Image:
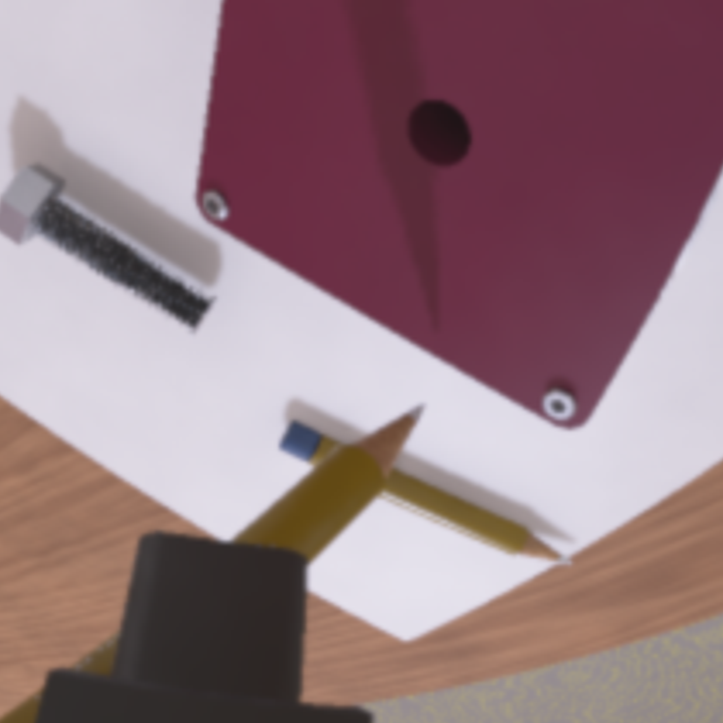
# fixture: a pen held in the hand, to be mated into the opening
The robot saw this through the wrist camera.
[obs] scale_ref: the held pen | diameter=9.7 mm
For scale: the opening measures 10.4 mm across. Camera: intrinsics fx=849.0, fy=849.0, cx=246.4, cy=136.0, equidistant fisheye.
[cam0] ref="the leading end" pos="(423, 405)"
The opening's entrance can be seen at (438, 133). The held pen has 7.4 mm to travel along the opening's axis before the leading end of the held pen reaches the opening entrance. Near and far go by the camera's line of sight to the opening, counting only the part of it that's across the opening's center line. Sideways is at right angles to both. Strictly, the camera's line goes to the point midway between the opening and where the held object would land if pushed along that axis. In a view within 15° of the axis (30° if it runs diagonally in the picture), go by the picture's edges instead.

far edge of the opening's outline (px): (420, 156)
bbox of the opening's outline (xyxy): [407, 99, 471, 166]
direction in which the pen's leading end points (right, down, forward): [0.64, -0.28, 0.71]
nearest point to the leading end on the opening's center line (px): (415, 151)
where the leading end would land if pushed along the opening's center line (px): (443, 380)
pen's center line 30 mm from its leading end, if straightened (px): (320, 524)
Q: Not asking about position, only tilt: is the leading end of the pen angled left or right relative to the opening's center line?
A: right
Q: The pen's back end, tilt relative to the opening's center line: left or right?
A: left
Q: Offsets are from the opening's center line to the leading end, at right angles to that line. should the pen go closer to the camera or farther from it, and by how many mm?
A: closer to the camera, 35 mm
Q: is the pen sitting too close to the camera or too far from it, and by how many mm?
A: too far from the camera, 35 mm
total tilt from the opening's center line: 4°
